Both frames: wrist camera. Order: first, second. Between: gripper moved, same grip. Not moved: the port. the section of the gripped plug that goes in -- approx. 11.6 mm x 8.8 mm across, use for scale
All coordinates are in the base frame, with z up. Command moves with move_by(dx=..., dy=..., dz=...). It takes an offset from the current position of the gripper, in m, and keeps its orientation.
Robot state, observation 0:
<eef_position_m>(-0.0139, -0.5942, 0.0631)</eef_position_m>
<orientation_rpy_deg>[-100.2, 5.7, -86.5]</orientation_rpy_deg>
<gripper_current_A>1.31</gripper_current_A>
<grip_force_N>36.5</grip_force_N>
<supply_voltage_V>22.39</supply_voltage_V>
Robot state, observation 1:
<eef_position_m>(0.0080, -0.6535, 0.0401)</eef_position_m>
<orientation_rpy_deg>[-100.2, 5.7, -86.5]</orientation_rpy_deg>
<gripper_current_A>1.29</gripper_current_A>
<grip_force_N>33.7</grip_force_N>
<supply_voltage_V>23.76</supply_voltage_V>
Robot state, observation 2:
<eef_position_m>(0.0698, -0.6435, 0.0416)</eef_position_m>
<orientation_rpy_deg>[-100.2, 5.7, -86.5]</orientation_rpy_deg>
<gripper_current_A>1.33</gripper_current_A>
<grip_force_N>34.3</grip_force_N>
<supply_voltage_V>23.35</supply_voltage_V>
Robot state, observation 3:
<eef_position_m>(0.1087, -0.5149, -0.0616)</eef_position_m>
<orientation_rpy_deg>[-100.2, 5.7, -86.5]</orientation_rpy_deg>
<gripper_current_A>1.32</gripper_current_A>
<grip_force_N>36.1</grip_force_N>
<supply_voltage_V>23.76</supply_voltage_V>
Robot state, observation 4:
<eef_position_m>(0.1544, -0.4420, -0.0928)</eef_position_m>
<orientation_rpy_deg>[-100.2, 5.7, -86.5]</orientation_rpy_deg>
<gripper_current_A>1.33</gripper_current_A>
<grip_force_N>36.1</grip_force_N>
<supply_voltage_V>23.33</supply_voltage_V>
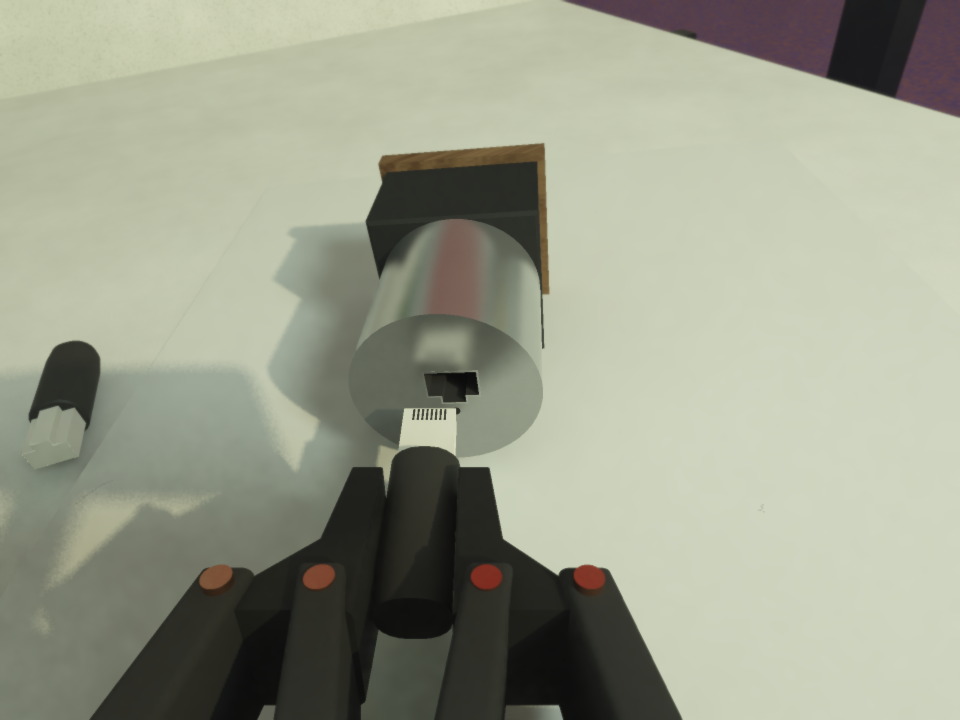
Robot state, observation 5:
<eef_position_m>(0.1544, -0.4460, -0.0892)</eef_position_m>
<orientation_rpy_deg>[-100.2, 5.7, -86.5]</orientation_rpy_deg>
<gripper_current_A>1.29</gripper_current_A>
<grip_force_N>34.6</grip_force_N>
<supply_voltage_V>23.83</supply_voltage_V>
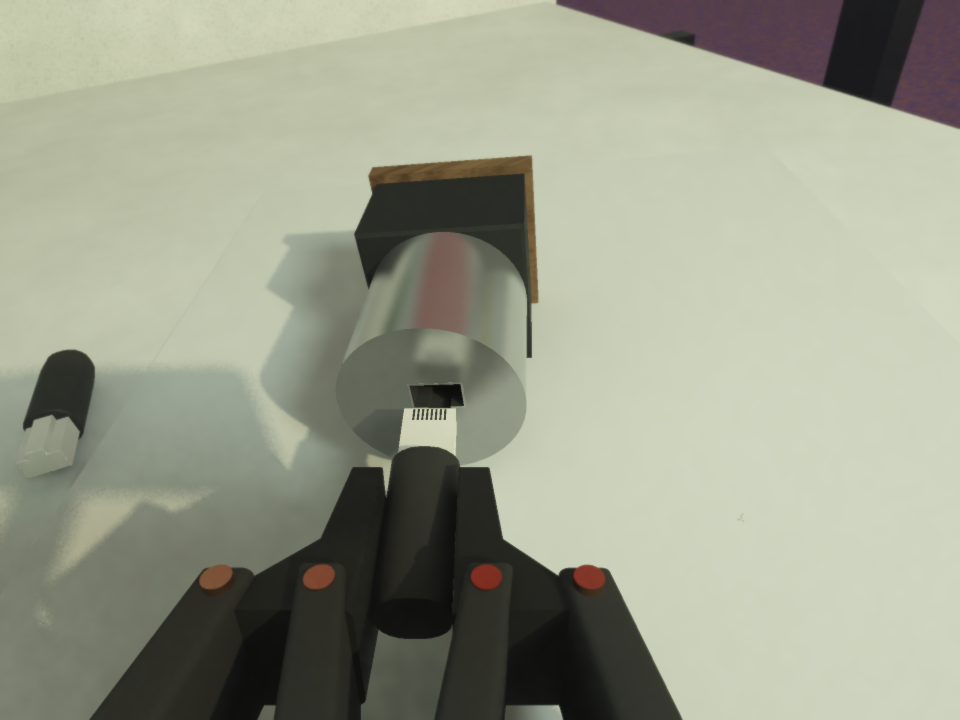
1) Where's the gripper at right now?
(0.1544, -0.4460, -0.0892)
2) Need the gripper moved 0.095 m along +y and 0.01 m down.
move_by(dx=0.0000, dy=0.0950, dz=-0.0100)
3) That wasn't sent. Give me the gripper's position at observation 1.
(0.0080, -0.6535, 0.0401)
